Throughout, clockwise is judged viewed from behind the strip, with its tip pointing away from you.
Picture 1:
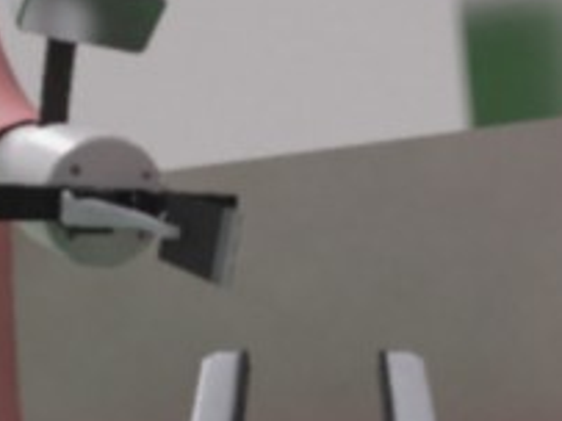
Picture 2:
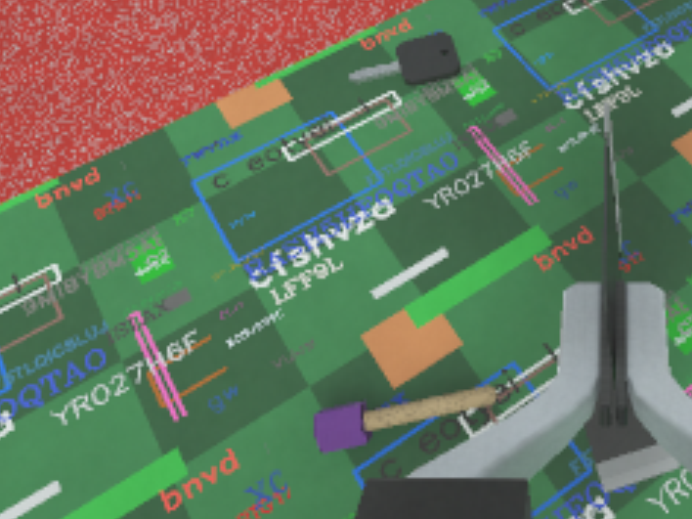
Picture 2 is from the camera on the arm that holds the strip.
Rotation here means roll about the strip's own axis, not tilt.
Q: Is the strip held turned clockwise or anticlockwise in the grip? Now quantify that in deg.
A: anticlockwise, 5 deg
